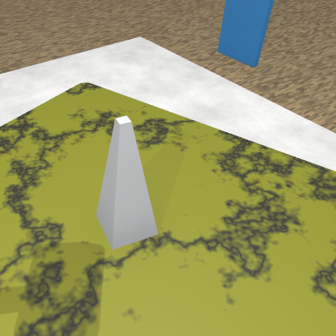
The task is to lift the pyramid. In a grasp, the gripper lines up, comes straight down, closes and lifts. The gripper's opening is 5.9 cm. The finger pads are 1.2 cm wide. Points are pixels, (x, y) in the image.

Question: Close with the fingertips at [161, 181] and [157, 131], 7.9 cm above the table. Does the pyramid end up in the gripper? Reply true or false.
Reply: false
